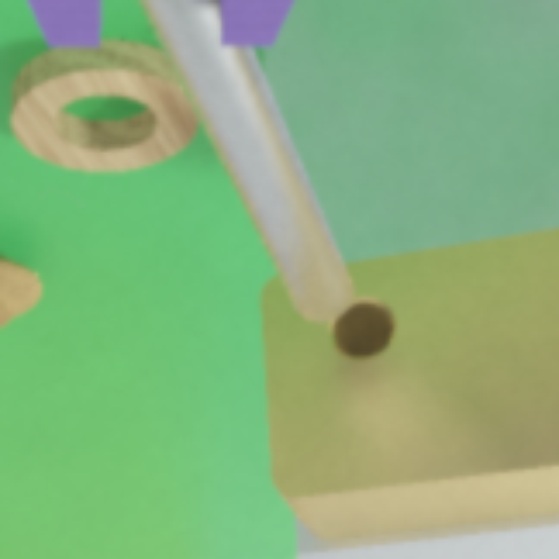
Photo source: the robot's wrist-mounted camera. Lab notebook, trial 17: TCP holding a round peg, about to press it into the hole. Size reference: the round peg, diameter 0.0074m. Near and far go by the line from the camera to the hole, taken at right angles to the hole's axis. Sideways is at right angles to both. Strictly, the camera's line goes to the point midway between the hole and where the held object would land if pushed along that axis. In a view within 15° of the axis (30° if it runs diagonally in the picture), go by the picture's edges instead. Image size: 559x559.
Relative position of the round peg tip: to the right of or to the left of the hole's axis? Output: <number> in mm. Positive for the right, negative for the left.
-2.4

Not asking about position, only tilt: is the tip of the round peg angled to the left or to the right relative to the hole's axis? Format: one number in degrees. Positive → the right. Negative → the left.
-1
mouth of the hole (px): (361, 328)
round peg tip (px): (323, 293)
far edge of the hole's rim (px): (349, 303)
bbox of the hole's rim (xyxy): [332, 300, 391, 356]
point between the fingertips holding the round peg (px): (160, 9)
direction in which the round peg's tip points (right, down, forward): [0.30, 0.41, 0.86]

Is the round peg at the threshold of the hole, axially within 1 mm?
no
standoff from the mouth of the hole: 11.4 mm
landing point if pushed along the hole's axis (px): (342, 331)
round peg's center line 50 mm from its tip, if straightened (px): (210, 70)
